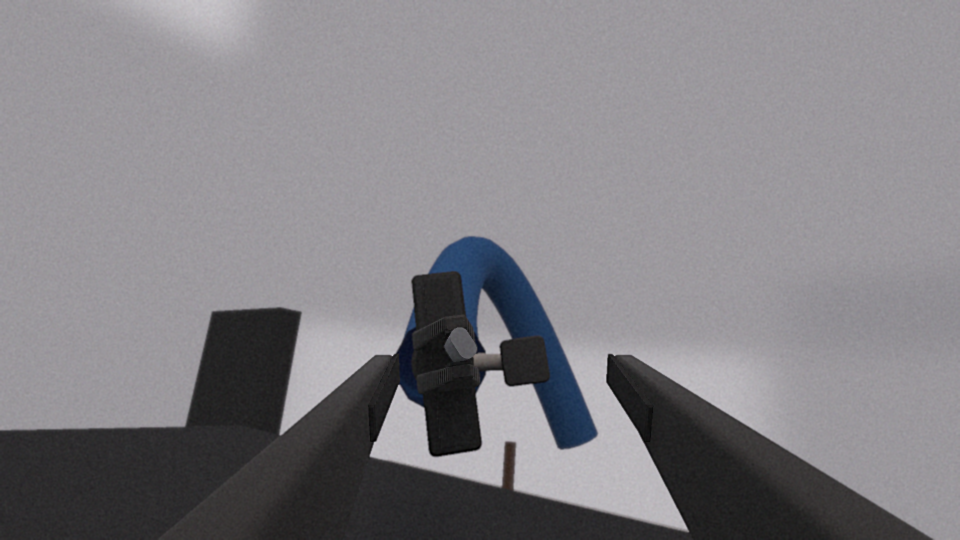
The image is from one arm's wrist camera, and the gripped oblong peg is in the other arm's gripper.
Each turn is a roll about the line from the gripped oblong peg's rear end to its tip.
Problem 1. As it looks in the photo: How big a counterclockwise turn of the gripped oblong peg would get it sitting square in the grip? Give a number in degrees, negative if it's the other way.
-26
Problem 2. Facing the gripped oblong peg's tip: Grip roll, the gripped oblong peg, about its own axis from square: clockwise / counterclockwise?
Counterclockwise
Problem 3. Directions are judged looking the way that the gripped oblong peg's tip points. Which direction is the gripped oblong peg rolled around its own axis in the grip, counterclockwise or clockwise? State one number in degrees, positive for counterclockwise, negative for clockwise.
-26
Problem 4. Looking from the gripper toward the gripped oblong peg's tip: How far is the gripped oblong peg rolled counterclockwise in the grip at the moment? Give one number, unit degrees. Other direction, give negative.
-26
